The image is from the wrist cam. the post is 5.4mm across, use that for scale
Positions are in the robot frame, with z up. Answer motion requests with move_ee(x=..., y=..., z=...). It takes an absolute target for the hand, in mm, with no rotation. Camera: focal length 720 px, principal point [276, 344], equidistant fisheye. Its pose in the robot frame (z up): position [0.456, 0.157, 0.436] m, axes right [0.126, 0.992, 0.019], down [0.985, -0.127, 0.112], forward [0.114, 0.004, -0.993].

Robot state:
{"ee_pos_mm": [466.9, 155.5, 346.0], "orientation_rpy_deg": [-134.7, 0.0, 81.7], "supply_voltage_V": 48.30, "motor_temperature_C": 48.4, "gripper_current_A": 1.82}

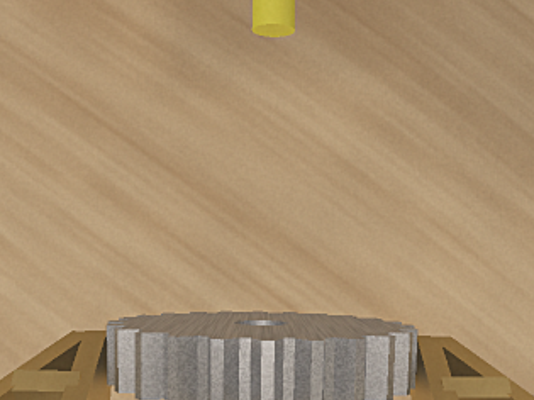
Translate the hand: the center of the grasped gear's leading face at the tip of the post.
move_ee(x=430.0, y=161.6, z=346.1)
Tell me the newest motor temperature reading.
48.4 C
